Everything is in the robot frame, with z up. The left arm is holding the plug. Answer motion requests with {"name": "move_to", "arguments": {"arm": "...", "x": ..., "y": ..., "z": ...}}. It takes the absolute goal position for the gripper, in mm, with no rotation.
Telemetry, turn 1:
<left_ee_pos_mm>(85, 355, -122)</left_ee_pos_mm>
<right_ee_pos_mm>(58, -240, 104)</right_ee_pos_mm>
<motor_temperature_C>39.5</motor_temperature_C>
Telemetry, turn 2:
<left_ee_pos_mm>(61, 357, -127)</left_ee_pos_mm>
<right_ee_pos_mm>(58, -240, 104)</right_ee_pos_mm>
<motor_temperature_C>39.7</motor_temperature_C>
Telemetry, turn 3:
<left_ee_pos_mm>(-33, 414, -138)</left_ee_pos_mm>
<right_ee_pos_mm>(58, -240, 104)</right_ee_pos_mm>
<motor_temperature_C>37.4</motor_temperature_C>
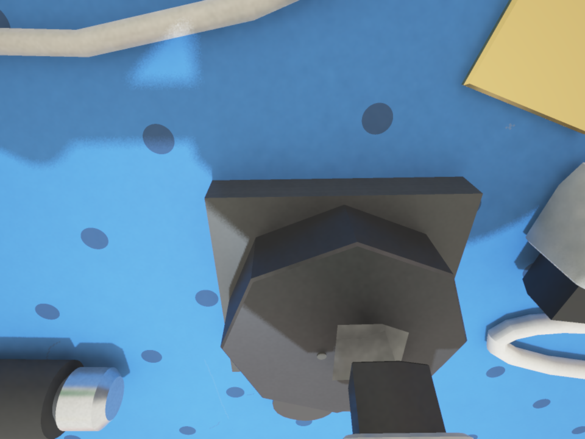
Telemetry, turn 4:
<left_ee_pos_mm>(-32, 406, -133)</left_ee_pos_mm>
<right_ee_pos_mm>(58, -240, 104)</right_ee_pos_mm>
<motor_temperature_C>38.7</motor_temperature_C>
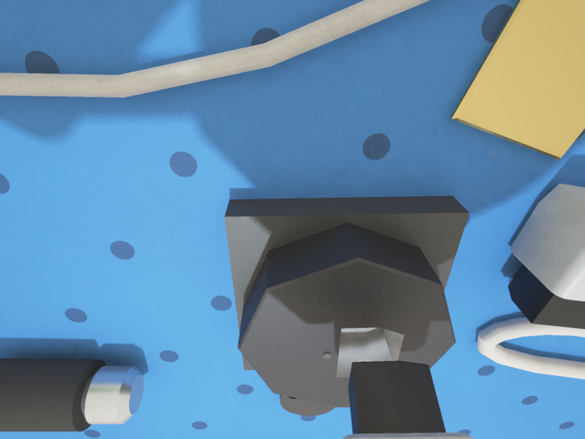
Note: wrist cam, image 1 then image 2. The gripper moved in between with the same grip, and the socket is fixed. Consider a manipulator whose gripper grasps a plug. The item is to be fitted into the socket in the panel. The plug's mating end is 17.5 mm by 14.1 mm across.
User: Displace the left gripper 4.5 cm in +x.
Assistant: {"name": "move_to", "arguments": {"arm": "left", "x": 13, "y": 406, "z": -133}}
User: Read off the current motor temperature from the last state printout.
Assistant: 38.7 C
